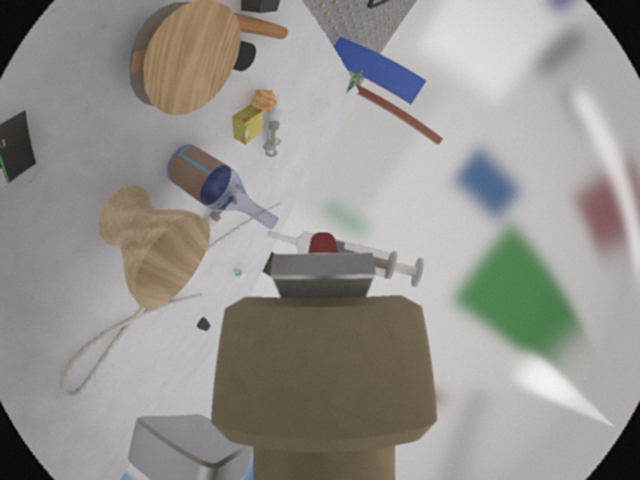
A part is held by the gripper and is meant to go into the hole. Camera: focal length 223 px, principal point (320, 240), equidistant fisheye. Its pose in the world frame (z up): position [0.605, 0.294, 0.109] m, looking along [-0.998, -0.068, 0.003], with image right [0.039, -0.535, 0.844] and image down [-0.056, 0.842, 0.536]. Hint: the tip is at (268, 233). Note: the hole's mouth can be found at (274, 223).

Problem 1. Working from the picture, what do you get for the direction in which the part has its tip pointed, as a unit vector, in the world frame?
[-0.23, 0.29, -0.93]
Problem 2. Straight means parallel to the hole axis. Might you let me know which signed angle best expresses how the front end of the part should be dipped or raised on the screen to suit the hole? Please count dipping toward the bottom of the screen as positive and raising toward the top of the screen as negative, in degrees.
-17°
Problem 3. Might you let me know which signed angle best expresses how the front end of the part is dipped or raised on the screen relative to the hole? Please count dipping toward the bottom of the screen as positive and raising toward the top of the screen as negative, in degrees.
+17°
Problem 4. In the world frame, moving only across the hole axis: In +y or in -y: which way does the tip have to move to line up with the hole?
-y
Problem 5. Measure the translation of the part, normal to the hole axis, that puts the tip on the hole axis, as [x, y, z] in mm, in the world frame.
[-10.6, -7.0, 0.0]
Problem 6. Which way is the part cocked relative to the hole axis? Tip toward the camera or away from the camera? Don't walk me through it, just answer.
away
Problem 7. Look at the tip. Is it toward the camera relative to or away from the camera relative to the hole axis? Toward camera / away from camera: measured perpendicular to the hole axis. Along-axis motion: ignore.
toward
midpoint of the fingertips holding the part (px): (322, 243)
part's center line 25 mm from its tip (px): (308, 244)
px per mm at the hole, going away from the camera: 0.3
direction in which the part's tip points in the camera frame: [-0.95, -0.24, 0.21]
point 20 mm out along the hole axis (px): (301, 240)
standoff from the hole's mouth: 2.2 mm
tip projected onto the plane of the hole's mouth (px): (264, 231)
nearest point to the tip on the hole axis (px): (277, 225)
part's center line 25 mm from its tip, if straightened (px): (304, 257)
